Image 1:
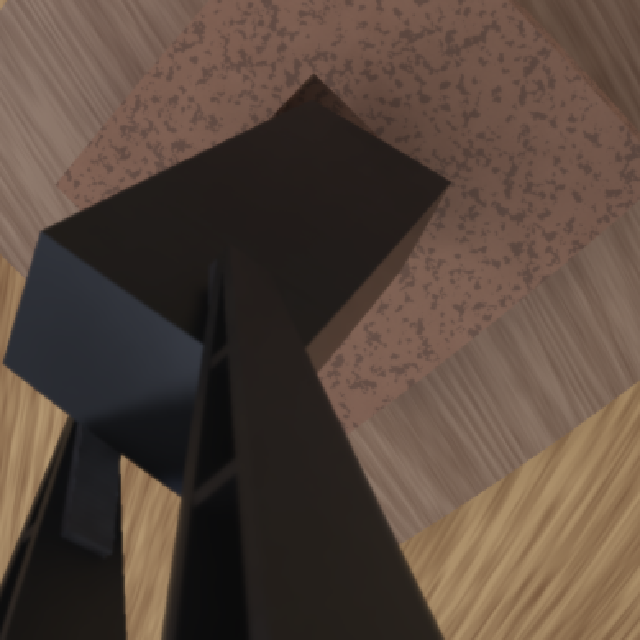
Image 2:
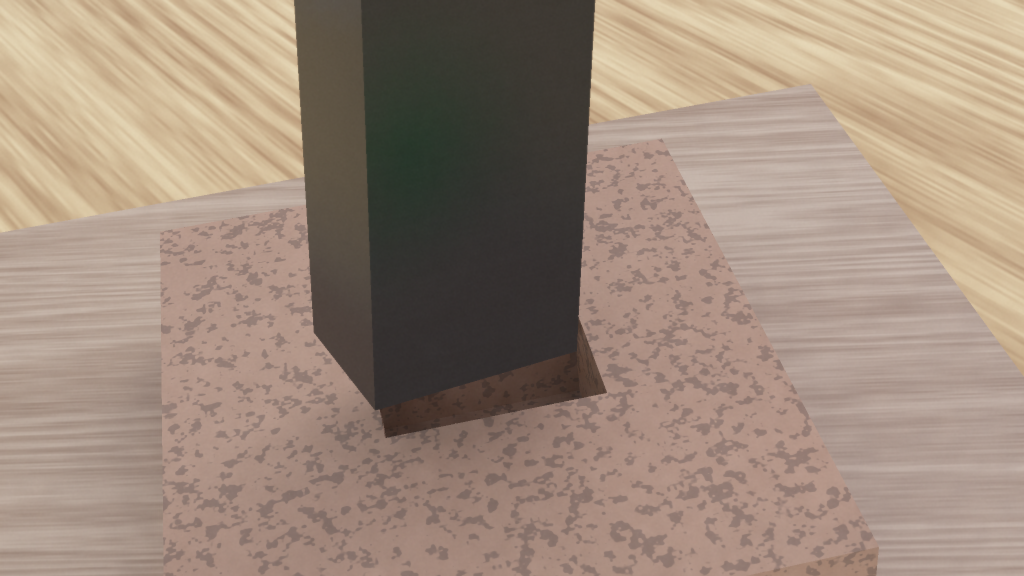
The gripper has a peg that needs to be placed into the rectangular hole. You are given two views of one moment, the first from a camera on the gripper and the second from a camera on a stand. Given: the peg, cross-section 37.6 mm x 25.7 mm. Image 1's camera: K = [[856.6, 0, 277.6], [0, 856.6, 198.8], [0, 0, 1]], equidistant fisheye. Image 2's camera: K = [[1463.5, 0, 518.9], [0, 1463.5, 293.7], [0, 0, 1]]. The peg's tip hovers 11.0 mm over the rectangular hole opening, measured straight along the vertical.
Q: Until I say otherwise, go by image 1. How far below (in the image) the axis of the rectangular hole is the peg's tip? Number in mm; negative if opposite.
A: +1

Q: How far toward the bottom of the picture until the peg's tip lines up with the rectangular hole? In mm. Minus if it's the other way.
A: -1

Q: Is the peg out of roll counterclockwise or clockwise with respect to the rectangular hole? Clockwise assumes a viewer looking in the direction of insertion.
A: counterclockwise

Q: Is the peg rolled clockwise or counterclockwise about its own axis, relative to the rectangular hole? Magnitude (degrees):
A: 18° counterclockwise

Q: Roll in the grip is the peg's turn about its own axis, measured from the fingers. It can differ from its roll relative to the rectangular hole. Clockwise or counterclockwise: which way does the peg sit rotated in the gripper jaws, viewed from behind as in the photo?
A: Counterclockwise

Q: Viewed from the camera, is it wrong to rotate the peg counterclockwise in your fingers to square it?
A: Yes

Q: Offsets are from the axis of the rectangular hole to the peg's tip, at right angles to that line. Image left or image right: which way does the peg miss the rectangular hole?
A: Image right

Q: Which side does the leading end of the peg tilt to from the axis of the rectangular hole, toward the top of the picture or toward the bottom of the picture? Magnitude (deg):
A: 1° down
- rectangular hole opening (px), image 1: (333, 166)
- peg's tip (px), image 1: (357, 185)
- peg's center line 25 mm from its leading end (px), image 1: (318, 217)
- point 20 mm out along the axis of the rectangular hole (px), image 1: (316, 191)
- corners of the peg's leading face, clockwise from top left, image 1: (312, 99), (451, 181), (401, 270), (270, 189)
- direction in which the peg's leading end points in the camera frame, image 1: [0.41, -0.28, 0.87]
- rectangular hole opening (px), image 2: (482, 365)
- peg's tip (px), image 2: (444, 341)
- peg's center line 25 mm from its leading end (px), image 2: (443, 213)
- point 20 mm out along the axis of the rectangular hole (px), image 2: (470, 277)
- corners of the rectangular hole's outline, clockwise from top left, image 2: (366, 339), (571, 298), (607, 392), (385, 438)
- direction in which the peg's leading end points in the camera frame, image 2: [-0.02, 0.85, 0.52]
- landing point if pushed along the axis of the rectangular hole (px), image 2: (451, 389)
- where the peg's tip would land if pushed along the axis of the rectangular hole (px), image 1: (364, 172)
